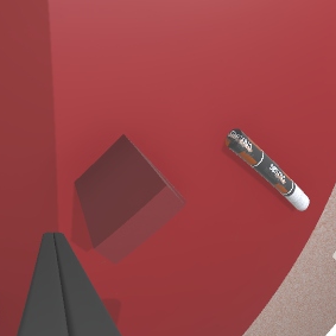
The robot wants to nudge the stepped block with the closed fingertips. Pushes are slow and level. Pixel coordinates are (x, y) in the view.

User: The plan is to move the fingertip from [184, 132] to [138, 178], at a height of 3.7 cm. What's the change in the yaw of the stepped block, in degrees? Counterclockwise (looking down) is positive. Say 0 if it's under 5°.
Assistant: 19
